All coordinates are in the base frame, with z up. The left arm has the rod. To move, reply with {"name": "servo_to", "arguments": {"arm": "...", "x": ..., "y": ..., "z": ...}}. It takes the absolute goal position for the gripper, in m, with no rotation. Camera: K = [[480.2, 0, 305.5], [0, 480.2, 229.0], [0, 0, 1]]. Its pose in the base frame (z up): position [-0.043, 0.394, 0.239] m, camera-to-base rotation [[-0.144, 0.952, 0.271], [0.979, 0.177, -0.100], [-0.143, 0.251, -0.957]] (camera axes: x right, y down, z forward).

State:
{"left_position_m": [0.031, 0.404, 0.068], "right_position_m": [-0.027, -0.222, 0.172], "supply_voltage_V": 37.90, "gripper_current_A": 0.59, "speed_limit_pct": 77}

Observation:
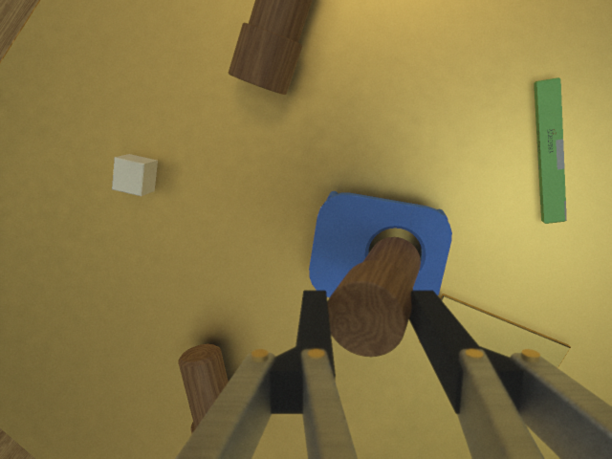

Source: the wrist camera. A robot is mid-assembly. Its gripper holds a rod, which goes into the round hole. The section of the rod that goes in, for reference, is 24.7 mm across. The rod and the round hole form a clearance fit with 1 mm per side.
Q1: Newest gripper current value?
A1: 0.59 A
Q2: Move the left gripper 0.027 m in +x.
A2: {"name": "servo_to", "arguments": {"arm": "left", "x": 0.058, "y": 0.404, "z": 0.068}}
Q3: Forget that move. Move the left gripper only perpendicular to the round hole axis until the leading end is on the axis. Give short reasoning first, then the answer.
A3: Now at [0.031, 0.404, 0.068]
Move by [-0.001, 0.000, 0.000]
x: 0.031 - 0.001 = 0.030
y: 0.404 + 0.000 = 0.404
z: 0.068 + 0.000 = 0.068
=> {"name": "servo_to", "arguments": {"arm": "left", "x": 0.030, "y": 0.404, "z": 0.068}}
